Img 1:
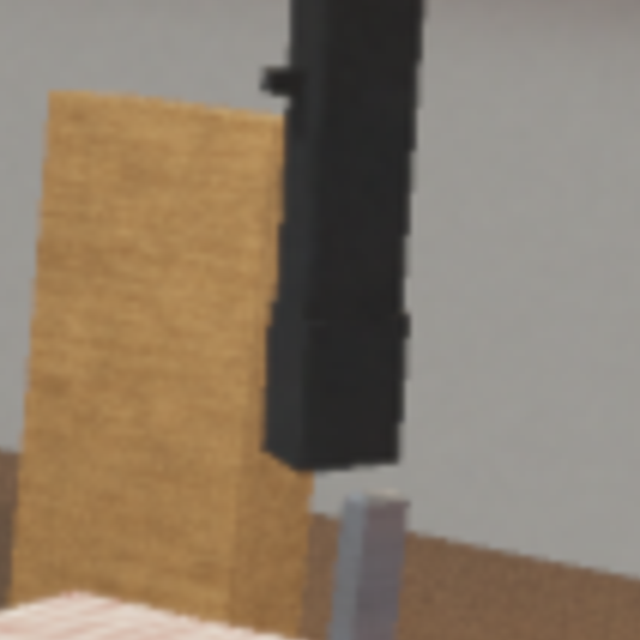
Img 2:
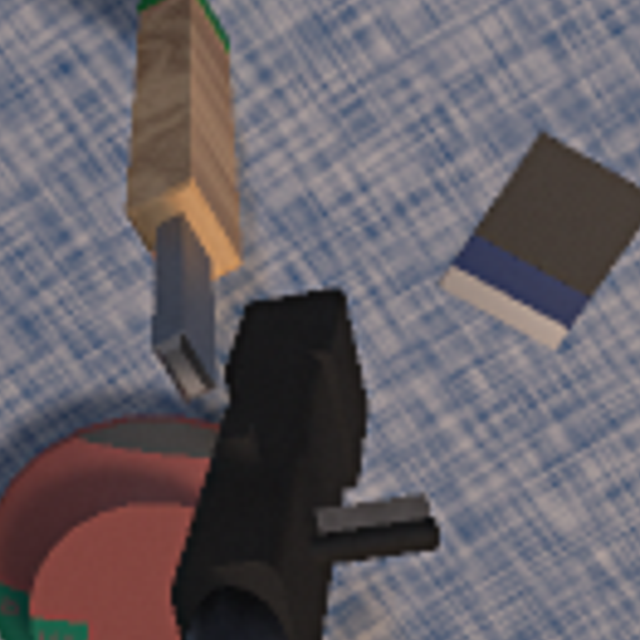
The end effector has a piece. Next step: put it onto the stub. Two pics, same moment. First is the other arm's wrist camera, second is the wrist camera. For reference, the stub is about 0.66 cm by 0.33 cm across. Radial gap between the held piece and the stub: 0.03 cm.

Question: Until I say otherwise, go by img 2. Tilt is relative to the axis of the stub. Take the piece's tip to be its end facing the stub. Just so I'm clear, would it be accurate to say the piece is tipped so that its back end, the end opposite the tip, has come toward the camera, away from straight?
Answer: Yes
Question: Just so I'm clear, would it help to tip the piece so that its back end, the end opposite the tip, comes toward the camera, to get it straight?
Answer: No
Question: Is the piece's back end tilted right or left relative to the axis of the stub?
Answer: left
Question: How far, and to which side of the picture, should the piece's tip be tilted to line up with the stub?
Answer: 7.5° to the left
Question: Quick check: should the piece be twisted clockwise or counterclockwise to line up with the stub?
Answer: counterclockwise
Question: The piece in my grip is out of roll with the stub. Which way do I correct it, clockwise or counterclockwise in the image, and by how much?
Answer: Counterclockwise, by 16.1°.
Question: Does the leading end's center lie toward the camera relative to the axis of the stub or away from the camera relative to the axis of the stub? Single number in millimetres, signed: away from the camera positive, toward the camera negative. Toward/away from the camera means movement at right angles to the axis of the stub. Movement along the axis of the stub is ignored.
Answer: -1.3
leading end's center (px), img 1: (330, 457)
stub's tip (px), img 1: (377, 491)
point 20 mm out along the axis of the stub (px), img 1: (397, 301)
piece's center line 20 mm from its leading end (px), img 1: (341, 278)
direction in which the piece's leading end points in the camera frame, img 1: [-0.10, 0.94, 0.33]
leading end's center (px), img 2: (307, 357)
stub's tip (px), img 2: (184, 371)
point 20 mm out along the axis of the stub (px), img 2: (184, 475)
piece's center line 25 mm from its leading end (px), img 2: (282, 466)
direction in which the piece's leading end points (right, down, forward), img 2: [0.14, -0.30, 0.95]
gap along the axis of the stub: 1.3 mm
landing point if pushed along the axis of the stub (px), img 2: (306, 351)
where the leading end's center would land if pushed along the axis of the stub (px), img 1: (329, 468)
